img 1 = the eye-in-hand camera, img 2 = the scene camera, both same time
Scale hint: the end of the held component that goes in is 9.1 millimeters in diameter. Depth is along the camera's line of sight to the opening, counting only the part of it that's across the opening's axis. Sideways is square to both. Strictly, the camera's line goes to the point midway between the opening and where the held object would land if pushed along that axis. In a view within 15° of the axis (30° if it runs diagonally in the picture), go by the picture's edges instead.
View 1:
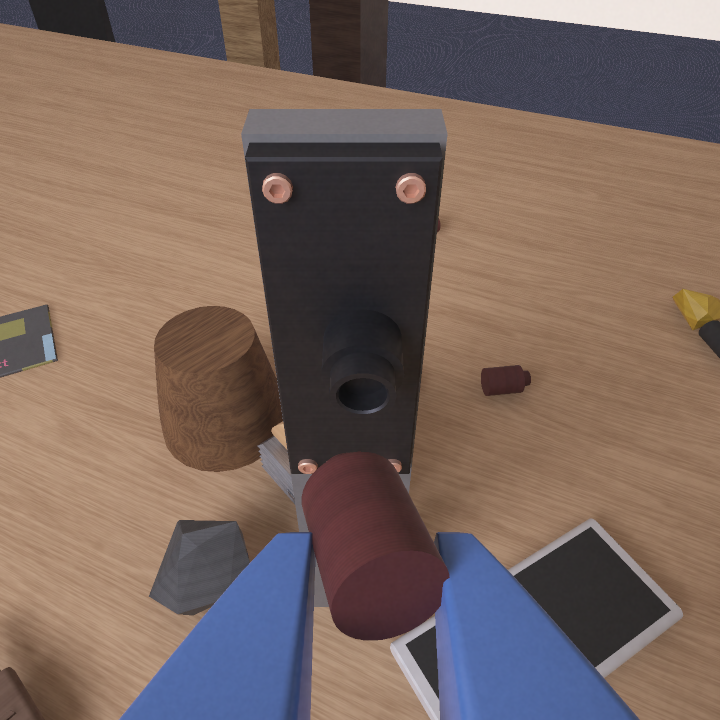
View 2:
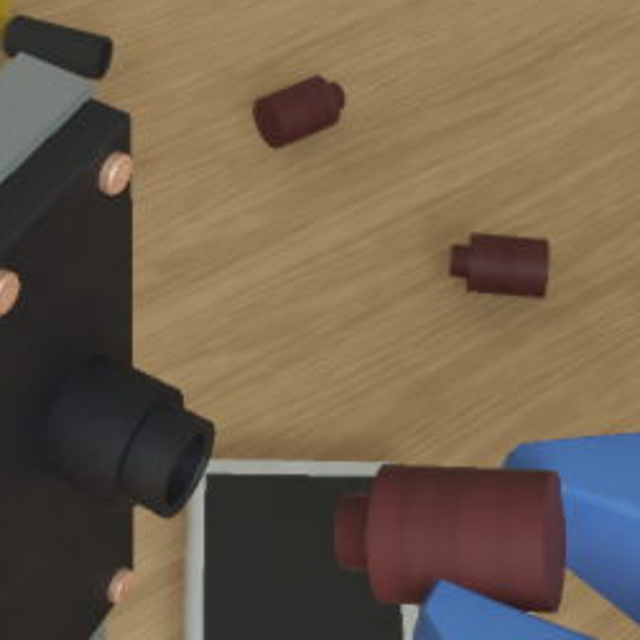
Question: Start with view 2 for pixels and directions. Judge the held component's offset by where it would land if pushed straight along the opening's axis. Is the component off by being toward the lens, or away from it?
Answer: Toward the lens, 8.6 mm.
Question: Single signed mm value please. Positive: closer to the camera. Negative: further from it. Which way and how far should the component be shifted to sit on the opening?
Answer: -8.6
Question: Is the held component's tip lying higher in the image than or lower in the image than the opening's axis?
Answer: higher
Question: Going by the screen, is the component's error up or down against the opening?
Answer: The error is up on the screen.
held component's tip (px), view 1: [343, 473]
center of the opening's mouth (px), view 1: [362, 396]
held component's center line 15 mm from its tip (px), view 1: [368, 535]
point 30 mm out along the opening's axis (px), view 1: [363, 524]
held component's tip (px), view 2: [343, 530]
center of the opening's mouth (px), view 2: [188, 469]
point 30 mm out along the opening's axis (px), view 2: [387, 568]
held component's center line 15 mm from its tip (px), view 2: [461, 536]
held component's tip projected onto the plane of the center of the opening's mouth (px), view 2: [175, 447]
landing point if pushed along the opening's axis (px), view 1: [346, 369]
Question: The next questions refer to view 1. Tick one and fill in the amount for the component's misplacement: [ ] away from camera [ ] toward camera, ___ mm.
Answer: Toward camera, 8.1 mm
